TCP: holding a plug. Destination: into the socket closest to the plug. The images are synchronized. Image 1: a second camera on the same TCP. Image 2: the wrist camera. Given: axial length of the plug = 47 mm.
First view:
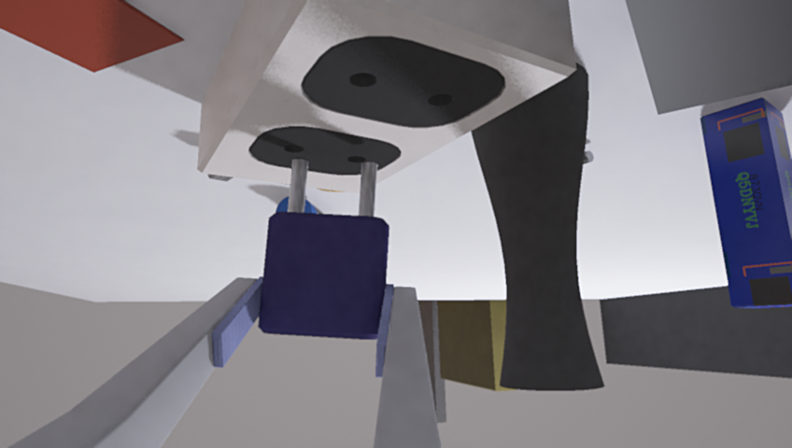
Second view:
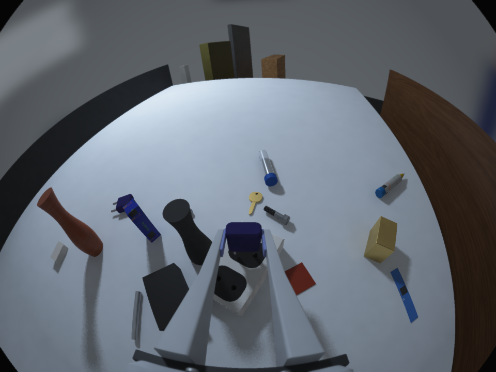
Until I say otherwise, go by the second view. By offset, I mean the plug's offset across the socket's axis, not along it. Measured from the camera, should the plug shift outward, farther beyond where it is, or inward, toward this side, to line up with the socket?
Outward
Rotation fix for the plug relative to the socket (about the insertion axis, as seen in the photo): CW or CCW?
CW
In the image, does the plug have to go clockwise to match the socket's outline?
Yes.
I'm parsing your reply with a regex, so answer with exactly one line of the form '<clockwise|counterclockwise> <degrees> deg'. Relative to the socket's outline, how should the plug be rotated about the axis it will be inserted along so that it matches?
clockwise 31.5 deg
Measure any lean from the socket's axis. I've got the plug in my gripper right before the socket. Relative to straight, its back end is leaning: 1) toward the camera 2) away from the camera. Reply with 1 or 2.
2
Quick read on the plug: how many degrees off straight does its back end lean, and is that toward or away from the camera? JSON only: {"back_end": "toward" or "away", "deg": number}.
{"back_end": "away", "deg": 2.3}
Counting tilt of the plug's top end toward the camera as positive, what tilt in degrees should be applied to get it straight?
2.3°
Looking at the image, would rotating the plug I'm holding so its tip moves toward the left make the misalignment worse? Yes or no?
Yes
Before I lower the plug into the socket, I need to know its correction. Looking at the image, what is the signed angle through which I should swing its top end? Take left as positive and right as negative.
5.2°
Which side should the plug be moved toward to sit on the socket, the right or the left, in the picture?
right
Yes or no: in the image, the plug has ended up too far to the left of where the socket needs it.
Yes
